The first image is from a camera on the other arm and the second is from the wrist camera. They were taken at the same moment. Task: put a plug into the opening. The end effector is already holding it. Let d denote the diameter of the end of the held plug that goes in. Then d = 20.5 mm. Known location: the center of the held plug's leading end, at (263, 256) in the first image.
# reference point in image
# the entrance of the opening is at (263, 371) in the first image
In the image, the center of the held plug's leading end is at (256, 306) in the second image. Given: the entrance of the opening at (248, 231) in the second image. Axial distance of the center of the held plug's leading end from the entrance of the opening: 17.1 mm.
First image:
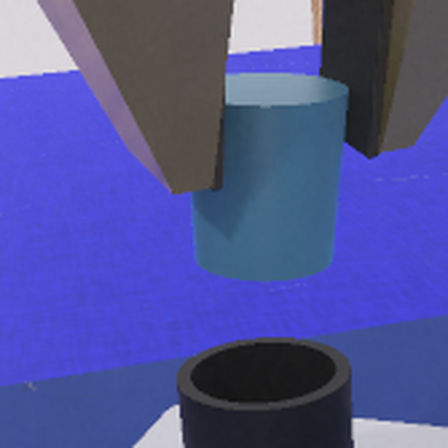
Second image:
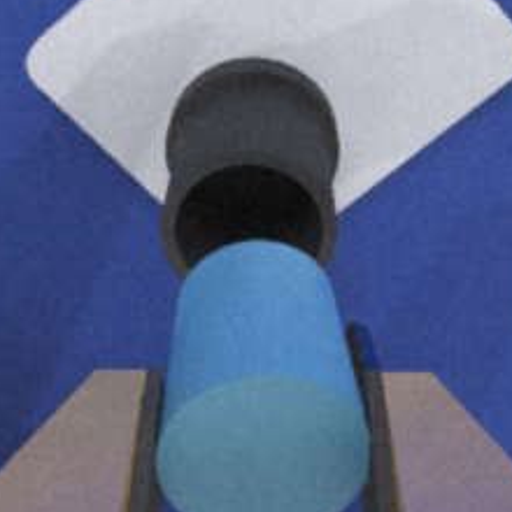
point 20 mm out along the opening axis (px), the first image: (253, 238)
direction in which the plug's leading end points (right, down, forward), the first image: [0.01, 0.91, 0.41]
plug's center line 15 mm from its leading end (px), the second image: (261, 398)
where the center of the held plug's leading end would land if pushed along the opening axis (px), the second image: (258, 231)
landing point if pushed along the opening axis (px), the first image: (271, 368)

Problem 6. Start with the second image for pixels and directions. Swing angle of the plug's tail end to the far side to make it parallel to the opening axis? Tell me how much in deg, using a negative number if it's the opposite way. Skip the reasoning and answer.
-3

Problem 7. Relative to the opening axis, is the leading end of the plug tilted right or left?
left

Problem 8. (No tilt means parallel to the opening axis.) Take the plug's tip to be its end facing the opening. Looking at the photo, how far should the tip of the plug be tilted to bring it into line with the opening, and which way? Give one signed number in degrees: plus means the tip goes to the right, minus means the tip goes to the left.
3°
